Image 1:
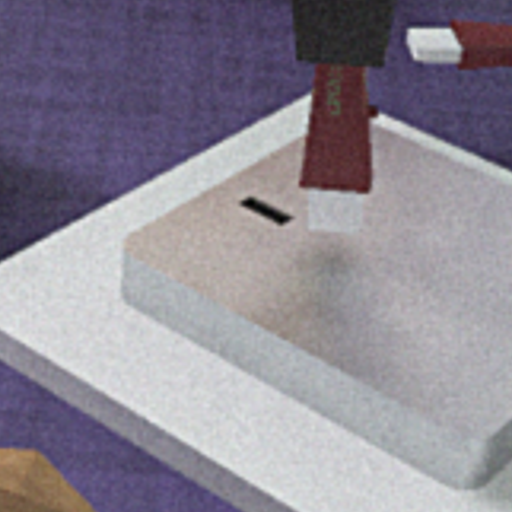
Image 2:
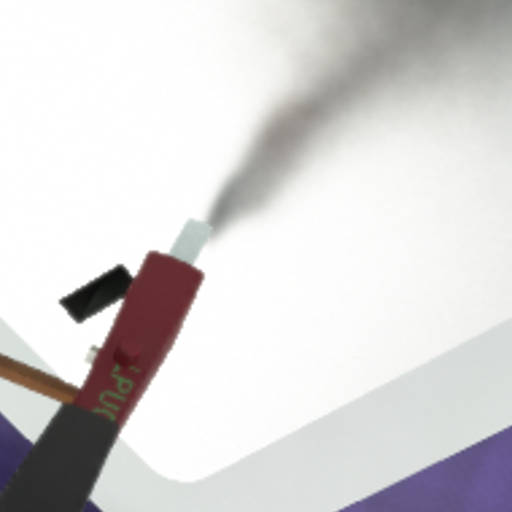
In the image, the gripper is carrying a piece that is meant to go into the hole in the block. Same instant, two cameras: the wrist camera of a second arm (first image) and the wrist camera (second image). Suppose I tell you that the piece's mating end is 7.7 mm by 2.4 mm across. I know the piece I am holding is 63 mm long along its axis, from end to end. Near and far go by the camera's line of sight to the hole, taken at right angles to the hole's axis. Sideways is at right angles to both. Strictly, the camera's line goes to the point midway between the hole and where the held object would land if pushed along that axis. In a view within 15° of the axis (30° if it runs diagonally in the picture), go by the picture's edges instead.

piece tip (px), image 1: [334, 227]
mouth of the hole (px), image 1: [266, 210]
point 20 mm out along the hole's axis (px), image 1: [276, 94]
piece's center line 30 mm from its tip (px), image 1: [341, 40]
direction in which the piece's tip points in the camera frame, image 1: [0.00, 0.84, 0.54]
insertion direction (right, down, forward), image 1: [-0.07, 0.83, 0.56]
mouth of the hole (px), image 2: [99, 294]
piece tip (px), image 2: [188, 250]
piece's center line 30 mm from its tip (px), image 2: [55, 491]
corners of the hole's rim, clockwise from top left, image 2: [60, 302], [120, 266], [139, 285], [78, 321]
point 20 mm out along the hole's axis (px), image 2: [17, 430]
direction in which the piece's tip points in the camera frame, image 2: [0.09, -0.49, 0.86]
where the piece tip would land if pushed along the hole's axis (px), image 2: [196, 234]
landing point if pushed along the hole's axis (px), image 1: [332, 243]
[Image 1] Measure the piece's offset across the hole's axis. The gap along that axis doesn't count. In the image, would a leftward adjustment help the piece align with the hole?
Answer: Yes
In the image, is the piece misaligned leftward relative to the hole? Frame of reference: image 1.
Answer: No
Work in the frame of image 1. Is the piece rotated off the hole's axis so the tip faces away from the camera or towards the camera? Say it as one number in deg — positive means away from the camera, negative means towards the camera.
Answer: -1
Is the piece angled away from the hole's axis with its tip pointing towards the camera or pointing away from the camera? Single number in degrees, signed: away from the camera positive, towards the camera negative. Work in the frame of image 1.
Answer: -1
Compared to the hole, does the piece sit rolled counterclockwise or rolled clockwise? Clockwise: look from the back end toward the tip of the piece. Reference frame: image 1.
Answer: counterclockwise
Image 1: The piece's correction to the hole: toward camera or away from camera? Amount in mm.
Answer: Away from camera, 7.0 mm.
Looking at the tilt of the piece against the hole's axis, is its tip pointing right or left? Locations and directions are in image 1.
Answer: right
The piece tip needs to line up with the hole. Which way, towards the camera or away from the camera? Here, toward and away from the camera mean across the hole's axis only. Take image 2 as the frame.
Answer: away
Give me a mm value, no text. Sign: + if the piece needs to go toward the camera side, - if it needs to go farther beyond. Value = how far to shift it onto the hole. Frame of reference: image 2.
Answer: -11.4
